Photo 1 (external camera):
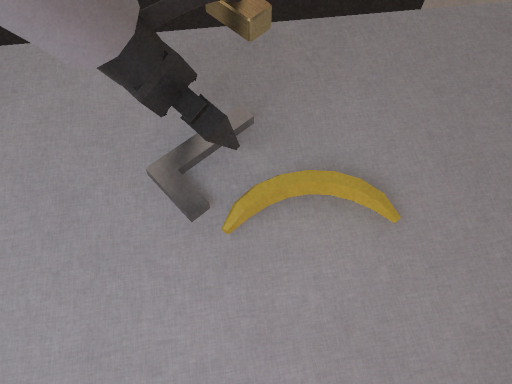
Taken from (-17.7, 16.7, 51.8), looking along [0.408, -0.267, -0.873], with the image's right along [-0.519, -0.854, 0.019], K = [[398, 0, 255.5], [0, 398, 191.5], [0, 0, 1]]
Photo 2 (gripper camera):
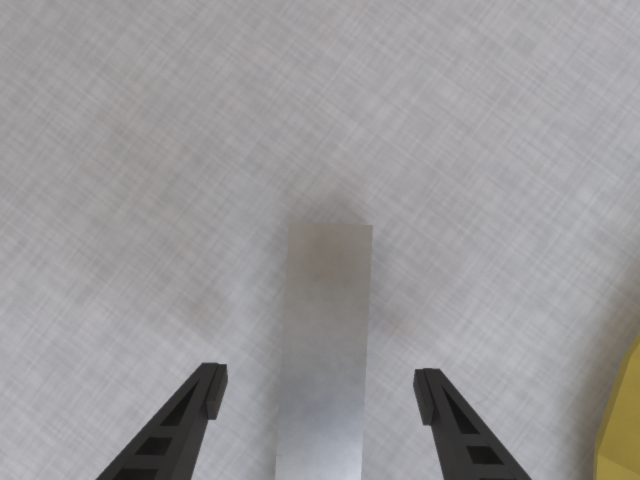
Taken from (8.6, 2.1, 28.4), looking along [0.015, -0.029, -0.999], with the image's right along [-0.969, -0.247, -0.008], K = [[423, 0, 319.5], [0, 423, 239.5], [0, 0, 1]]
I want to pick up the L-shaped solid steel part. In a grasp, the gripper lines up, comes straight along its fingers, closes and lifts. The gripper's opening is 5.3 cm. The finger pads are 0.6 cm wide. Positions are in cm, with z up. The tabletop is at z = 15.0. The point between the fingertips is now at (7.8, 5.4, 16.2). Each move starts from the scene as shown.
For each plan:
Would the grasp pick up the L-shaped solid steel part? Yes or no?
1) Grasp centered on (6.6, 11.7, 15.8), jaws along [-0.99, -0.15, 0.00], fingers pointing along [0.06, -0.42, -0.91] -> No
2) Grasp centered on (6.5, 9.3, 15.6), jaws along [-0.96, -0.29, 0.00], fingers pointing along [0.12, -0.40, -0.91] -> Yes
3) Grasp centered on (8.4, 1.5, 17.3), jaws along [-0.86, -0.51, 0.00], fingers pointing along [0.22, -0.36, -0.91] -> No
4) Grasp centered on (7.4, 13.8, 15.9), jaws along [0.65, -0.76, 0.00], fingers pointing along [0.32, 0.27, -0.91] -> No
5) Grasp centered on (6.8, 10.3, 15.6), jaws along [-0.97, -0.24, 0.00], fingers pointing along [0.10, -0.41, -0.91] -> Yes
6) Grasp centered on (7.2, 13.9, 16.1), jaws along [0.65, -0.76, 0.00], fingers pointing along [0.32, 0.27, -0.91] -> No
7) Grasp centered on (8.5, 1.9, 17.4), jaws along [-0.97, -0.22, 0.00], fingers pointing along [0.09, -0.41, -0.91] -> No
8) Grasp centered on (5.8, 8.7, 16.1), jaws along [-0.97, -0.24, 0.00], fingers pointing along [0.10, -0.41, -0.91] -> Yes
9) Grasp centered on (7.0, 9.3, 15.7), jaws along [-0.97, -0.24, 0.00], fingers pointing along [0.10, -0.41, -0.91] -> Yes
